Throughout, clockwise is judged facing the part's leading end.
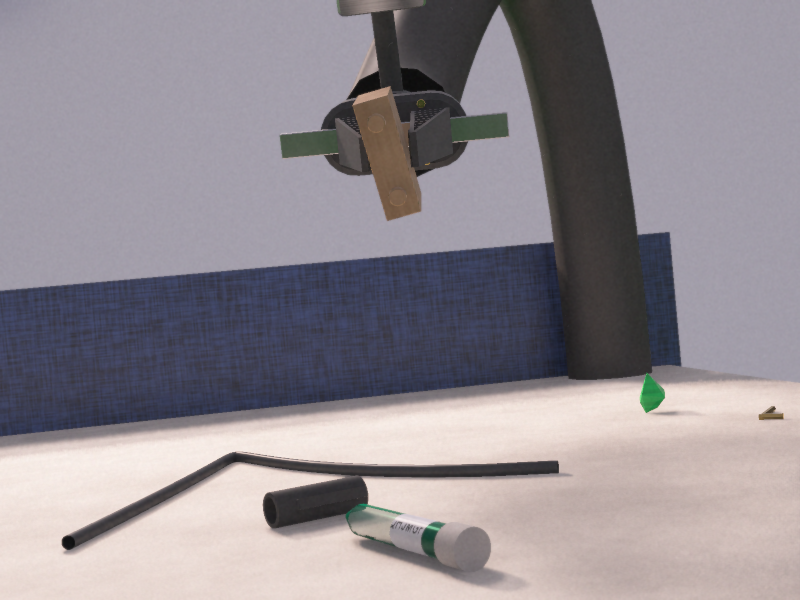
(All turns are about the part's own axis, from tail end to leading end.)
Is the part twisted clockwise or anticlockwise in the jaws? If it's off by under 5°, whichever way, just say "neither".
Anticlockwise

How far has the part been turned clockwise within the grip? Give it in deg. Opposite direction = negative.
-11
